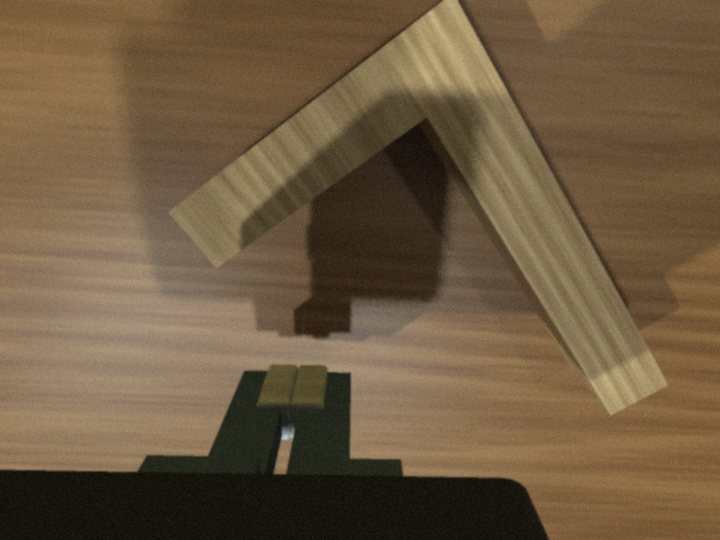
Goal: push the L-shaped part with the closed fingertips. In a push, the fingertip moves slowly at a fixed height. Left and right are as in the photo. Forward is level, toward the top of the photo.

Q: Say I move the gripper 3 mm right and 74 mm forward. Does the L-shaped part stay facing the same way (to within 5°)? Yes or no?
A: No

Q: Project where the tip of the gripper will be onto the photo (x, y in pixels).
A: (296, 132)

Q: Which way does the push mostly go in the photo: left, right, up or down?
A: up

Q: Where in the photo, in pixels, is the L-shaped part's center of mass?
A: (450, 203)

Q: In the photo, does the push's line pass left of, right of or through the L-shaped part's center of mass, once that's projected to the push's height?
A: Left of it

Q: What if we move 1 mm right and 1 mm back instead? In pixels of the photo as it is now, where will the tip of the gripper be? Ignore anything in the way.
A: (303, 382)

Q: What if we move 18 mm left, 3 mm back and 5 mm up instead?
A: (236, 398)

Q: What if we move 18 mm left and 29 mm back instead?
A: (248, 456)
